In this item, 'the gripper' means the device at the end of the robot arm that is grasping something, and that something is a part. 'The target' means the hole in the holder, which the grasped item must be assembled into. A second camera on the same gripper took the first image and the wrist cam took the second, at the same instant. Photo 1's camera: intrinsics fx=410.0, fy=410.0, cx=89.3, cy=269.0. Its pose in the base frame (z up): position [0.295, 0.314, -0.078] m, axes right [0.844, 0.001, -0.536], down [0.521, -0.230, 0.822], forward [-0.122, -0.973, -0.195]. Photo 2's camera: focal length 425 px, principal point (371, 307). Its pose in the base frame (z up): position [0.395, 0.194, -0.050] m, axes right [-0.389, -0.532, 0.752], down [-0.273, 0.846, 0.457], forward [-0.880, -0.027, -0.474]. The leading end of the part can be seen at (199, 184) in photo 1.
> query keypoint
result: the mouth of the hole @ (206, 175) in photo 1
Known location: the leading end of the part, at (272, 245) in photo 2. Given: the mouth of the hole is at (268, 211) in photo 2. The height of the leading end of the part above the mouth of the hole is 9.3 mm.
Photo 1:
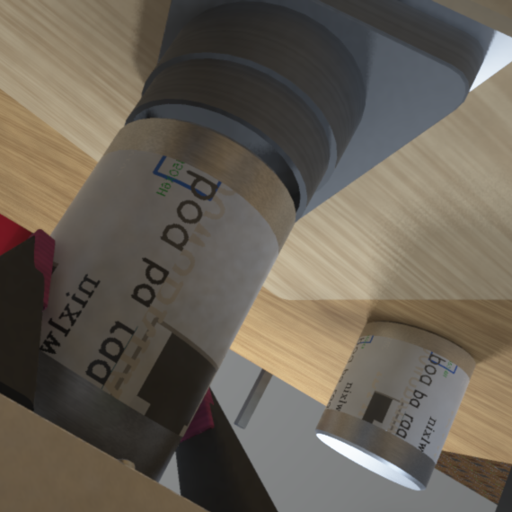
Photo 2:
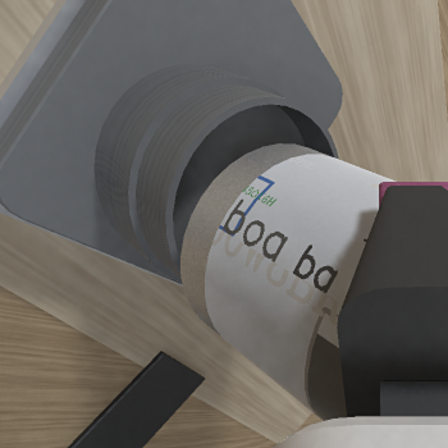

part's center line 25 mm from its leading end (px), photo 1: (161, 247)
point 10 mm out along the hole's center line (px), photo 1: (192, 197)
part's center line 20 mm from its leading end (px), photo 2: (315, 270)
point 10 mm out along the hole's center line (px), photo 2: (288, 222)
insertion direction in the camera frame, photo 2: [-0.75, -0.46, 0.47]
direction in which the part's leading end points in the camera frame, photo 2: [-0.75, -0.44, 0.49]
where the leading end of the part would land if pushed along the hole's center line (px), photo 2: (253, 234)
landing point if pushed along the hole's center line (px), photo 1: (212, 162)
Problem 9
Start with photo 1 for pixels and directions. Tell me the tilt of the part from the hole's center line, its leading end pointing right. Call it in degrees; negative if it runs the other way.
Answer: -1
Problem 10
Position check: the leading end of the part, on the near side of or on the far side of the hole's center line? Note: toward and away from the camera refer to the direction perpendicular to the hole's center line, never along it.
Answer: near side
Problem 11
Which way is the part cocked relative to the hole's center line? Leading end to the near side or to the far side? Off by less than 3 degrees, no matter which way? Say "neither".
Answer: neither
